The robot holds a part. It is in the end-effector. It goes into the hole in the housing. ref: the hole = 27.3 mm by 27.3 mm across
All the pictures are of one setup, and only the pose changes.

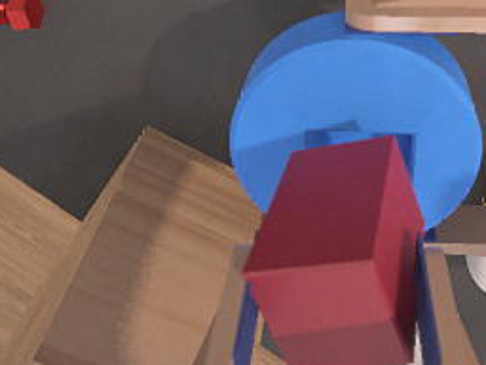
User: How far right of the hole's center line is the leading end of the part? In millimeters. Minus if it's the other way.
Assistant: 0.0
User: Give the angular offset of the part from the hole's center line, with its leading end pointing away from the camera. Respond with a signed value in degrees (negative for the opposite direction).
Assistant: -1
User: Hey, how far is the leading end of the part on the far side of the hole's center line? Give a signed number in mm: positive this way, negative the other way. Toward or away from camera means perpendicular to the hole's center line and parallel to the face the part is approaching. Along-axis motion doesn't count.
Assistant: -5.6

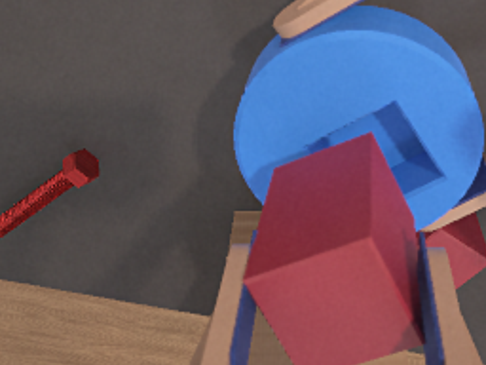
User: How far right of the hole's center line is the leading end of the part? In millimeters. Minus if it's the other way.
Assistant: -8.1
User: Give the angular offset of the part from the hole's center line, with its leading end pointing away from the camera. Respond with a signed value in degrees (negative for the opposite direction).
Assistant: 3

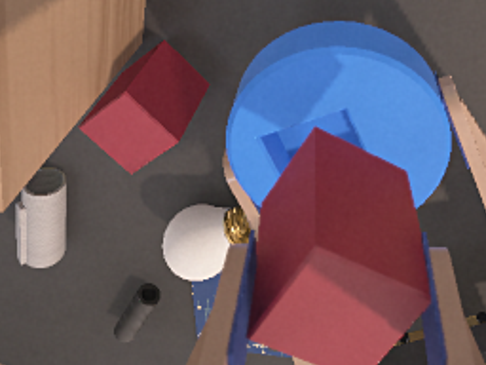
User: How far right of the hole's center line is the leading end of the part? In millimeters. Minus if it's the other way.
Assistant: 4.2
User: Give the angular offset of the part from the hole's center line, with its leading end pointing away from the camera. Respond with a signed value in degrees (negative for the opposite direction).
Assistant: 0
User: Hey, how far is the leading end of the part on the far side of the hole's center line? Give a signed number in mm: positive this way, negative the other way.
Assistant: -12.6

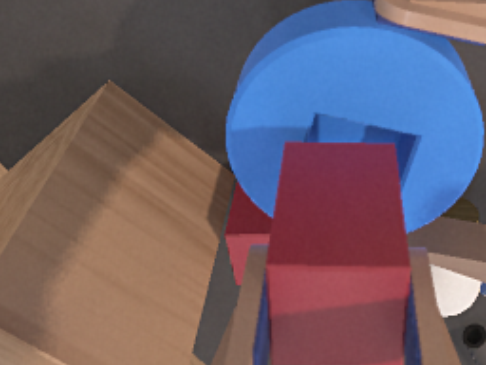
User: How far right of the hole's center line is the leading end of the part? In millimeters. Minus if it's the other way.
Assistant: -3.7
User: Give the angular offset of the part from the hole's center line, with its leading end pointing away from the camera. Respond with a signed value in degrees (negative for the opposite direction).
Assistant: 0
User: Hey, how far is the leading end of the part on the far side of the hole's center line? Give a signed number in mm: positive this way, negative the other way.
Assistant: -1.1

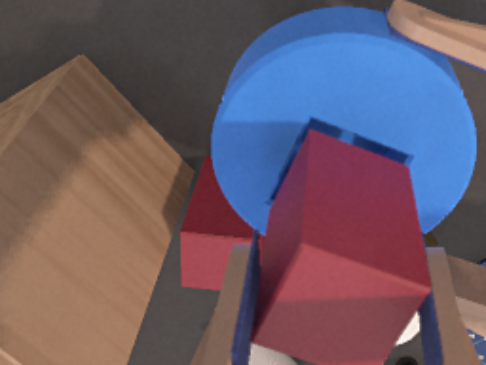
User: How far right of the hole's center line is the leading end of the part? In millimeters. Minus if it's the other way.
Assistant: -0.1
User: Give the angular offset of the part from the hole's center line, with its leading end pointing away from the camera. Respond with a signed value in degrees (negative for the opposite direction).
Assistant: 0
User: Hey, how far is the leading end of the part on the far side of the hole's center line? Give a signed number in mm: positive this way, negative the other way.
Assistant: 0.1

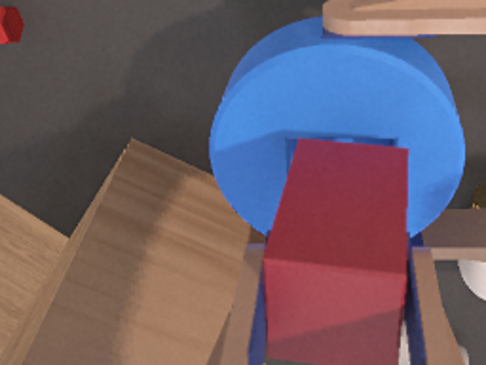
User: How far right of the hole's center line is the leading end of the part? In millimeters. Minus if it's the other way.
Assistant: 2.6
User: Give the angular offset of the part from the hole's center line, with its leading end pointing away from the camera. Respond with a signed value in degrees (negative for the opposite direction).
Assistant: 0
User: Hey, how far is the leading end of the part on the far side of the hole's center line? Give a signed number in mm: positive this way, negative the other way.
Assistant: -5.5

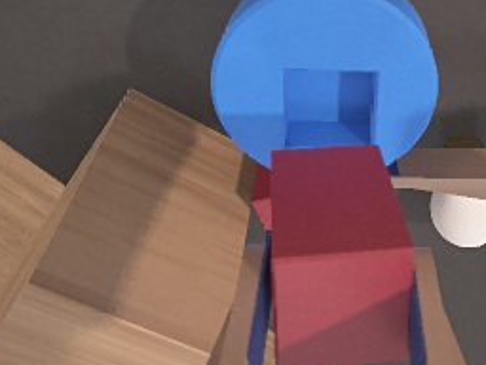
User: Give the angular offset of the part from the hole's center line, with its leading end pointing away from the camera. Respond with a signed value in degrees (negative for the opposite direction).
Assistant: 6
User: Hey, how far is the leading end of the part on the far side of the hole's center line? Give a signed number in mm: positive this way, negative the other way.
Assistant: 3.5

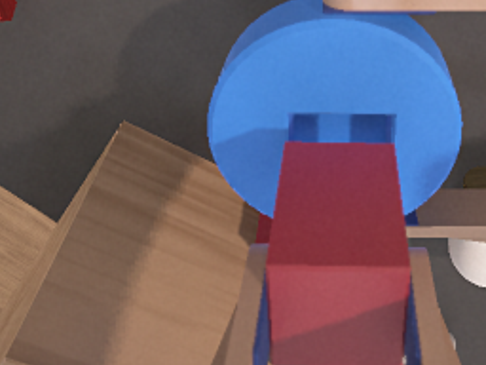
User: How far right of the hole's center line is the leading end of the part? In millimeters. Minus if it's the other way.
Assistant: 0.0
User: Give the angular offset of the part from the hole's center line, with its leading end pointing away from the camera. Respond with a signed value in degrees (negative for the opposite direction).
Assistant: 0
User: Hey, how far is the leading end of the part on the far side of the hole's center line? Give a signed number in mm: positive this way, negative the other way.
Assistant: 0.0
